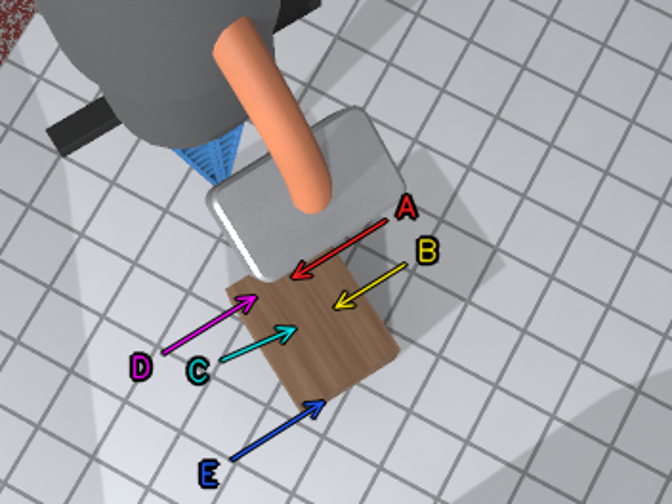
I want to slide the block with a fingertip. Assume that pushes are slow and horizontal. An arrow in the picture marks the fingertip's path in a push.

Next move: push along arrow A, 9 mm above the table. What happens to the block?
It slides, and turns counterclockwise by about 30° (seen from above).
